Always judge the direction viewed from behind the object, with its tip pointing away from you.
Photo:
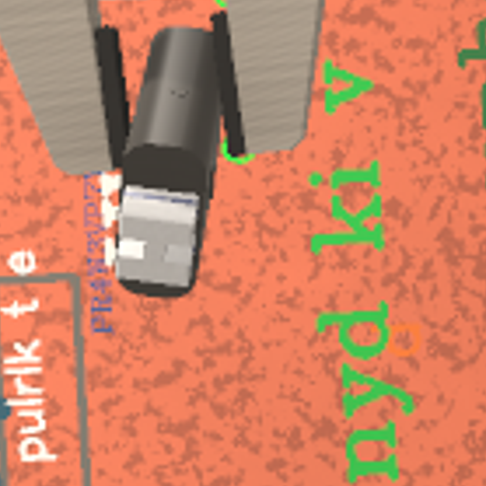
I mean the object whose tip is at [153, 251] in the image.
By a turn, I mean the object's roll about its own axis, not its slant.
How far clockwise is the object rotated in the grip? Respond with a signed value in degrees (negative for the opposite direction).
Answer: -15.5
